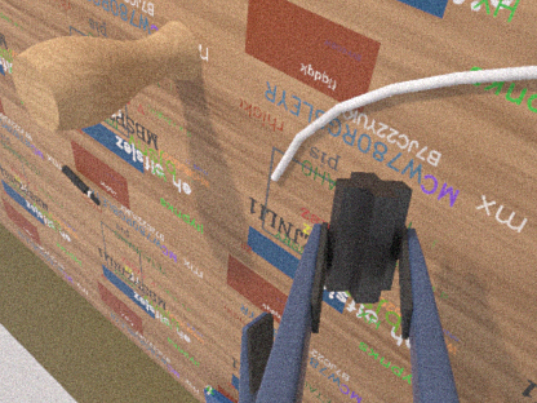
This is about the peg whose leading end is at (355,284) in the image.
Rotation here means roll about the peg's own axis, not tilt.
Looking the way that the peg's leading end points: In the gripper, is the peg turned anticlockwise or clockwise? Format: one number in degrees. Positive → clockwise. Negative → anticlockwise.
-20

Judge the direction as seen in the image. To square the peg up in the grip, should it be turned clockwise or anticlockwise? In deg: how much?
clockwise, 20 deg
